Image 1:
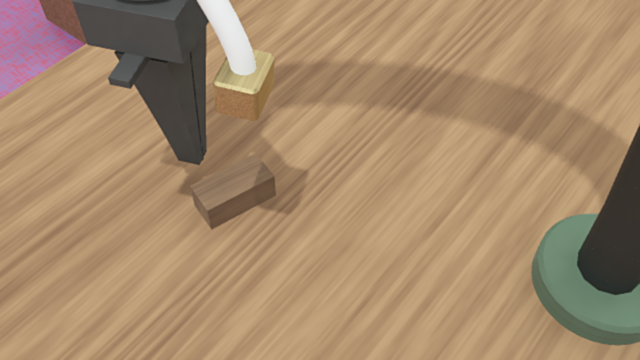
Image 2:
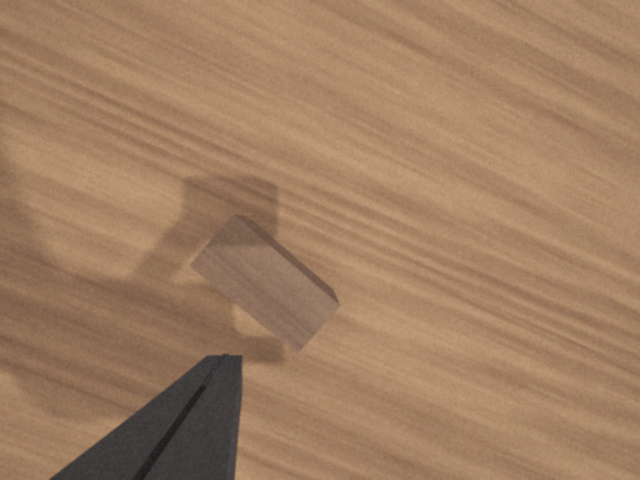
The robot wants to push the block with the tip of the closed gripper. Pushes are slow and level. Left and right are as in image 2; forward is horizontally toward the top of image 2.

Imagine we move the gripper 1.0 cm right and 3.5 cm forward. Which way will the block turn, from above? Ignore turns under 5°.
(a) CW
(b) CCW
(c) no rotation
a

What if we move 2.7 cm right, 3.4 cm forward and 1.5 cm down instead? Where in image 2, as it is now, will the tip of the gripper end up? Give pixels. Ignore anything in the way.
(293, 283)

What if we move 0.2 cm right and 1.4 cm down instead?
(240, 355)
